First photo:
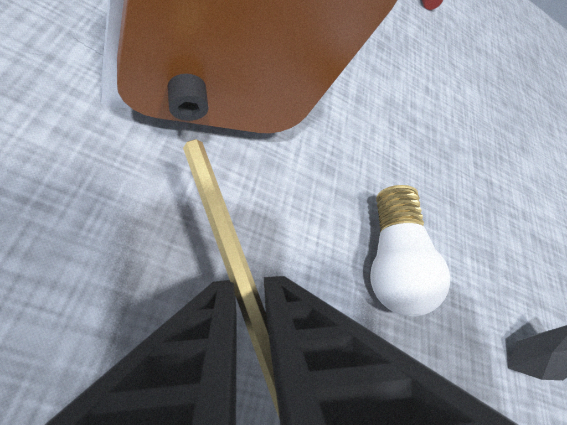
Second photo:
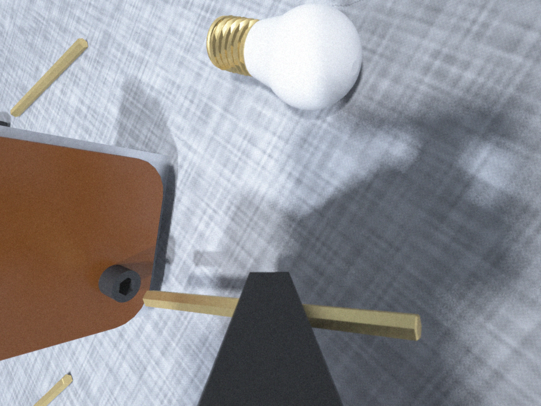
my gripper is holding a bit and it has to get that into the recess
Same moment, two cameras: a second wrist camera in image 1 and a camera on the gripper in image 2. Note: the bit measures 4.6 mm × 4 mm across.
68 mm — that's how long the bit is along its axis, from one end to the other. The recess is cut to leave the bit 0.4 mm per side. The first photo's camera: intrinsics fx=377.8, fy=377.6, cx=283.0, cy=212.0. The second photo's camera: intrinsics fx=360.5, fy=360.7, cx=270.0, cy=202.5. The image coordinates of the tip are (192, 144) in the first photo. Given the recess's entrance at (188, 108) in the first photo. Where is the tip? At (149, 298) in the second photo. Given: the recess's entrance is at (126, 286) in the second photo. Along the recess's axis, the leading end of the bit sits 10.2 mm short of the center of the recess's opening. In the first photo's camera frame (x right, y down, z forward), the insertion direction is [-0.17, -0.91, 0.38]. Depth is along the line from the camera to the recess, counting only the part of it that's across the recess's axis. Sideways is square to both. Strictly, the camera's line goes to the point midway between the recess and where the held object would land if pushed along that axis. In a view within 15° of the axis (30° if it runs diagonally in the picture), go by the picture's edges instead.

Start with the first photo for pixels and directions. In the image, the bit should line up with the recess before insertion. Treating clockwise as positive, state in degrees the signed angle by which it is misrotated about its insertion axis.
-22°
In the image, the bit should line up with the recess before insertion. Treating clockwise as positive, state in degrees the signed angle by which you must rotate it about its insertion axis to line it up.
+22°
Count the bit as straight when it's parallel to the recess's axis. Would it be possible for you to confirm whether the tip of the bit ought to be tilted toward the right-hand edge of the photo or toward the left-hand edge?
It ought to be tilted toward the right-hand edge.
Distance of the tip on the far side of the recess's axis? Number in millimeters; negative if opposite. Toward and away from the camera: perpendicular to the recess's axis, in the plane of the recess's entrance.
-0.2
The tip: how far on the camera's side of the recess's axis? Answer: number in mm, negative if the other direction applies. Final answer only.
0.2
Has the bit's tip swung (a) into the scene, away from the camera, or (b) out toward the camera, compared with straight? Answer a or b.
b
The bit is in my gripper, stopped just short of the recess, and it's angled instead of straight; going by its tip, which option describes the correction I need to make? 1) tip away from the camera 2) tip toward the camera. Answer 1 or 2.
1
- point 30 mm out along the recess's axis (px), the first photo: (199, 223)
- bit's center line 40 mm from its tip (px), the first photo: (253, 311)
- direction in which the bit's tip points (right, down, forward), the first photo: [-0.37, -0.90, 0.24]
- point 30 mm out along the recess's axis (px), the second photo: (202, 324)
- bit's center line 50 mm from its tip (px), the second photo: (319, 316)
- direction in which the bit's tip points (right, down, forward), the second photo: [-0.84, 0.07, 0.54]
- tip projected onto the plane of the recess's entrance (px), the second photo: (126, 286)
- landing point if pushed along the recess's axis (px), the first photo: (189, 108)
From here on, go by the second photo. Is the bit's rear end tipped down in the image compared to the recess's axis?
no
